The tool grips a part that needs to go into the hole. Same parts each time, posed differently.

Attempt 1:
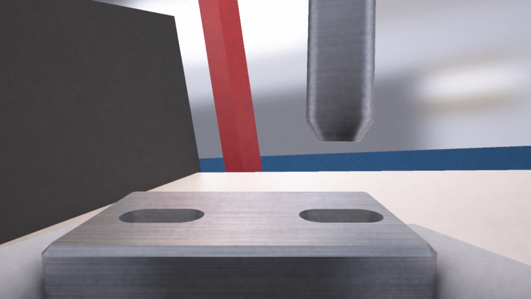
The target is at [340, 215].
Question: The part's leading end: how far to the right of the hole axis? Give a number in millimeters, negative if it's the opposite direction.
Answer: -0.8
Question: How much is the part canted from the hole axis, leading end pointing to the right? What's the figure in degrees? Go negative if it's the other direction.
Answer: 0
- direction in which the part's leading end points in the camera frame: [-0.03, 1.00, -0.03]
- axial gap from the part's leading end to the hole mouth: 14.0 mm

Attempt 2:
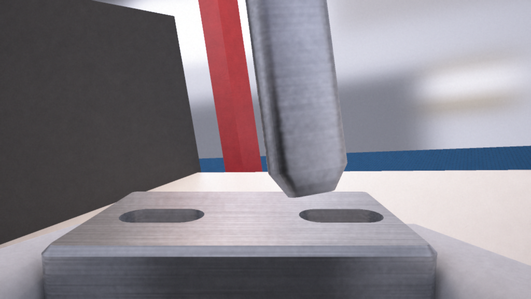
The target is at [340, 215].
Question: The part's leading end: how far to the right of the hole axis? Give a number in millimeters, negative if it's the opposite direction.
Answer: -5.1
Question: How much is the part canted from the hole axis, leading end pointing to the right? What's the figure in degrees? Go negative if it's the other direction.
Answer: 8
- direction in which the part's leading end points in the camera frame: [0.13, 0.99, 0.03]
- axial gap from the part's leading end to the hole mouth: 7.1 mm

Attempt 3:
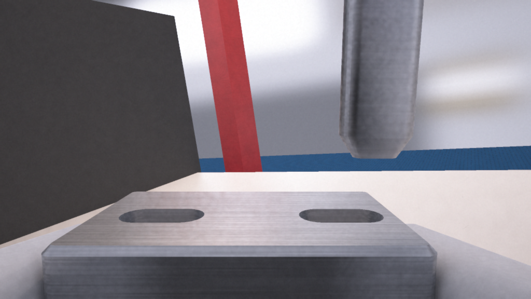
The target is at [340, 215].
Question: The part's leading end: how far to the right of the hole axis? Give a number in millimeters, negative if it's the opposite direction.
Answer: 5.7
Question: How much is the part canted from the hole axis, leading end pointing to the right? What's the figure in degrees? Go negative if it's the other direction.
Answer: -1
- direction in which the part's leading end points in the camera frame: [0.00, 0.98, 0.18]
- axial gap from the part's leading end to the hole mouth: 11.8 mm

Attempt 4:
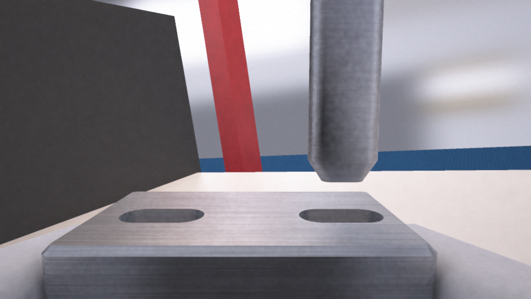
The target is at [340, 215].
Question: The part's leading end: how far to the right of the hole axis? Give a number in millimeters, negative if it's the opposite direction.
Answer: 0.0
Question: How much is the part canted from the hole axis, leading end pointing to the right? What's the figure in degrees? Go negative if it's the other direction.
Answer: 0
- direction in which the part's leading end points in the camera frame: [0.00, 0.99, 0.12]
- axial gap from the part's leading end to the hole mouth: 6.9 mm

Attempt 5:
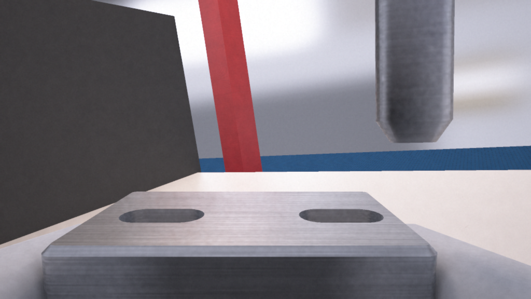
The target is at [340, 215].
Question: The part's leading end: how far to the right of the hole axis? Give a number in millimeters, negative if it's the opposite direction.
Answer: 12.4
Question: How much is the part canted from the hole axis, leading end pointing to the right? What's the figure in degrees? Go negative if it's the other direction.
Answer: 3
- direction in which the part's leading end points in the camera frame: [0.04, 1.00, 0.09]
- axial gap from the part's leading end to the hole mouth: 14.4 mm

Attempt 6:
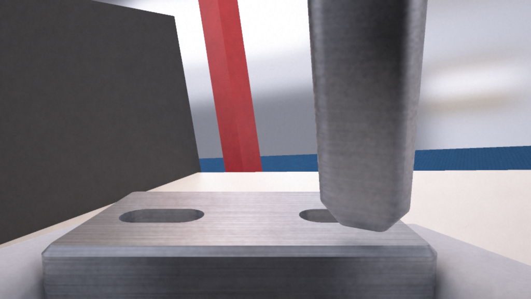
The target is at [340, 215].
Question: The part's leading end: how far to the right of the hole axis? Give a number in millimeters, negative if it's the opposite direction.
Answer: 3.8
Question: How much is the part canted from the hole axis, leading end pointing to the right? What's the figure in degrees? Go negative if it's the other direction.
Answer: 2
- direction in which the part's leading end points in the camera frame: [0.13, 0.88, 0.45]
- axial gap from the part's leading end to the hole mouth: 2.8 mm
